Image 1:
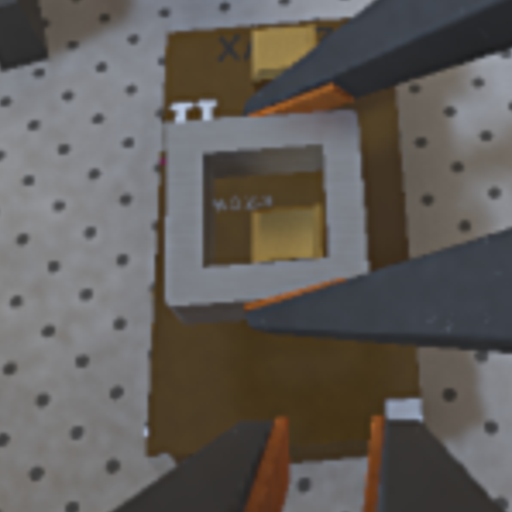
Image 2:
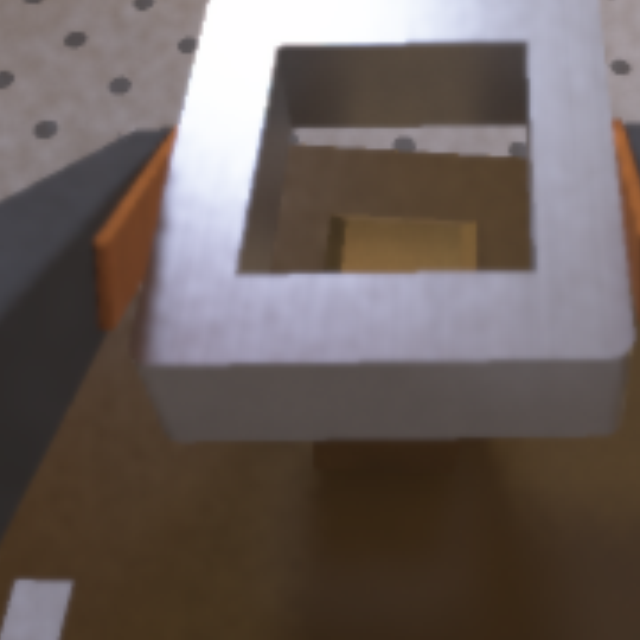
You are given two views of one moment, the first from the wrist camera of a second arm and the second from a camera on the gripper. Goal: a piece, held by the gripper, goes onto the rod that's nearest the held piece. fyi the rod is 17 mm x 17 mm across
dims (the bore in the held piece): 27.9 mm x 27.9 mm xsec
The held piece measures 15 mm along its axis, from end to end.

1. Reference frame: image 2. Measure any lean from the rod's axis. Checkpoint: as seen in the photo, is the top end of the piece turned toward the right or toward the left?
left
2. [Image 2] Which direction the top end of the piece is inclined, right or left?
It is inclined to the left.
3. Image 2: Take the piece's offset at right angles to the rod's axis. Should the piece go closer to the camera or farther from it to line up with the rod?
Closer
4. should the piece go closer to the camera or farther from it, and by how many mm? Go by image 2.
closer to the camera, 2.5 mm
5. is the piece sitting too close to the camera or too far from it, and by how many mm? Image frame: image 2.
too far from the camera, 2.5 mm
